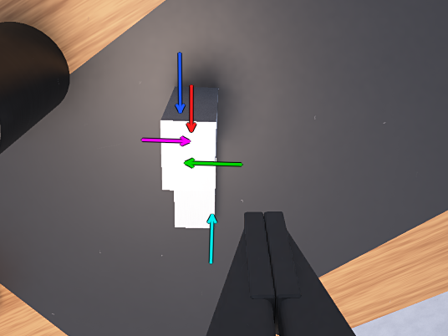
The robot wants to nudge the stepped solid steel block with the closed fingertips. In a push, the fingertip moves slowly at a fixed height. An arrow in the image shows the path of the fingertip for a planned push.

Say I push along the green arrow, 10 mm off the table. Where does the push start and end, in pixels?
From [241, 164] to [186, 162]

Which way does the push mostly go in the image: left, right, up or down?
left

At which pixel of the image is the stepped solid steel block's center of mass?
[193, 148]

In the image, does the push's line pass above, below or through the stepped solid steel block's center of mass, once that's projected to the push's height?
Below it

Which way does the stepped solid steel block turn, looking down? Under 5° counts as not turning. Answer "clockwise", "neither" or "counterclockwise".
clockwise
